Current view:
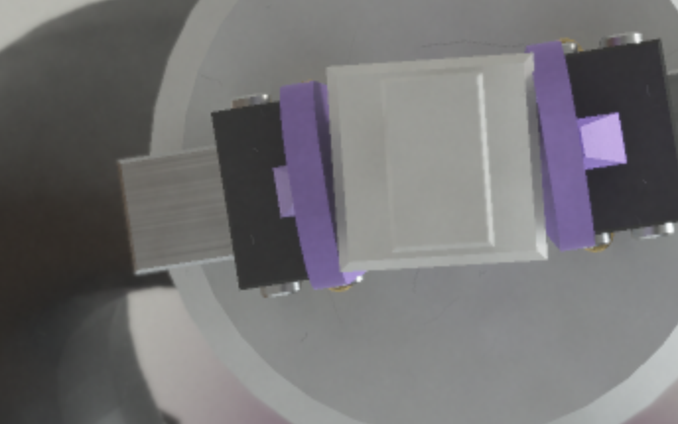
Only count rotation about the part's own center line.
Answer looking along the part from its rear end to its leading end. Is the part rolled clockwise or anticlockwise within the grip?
anticlockwise

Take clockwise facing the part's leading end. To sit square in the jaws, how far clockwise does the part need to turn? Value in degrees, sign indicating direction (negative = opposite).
-5
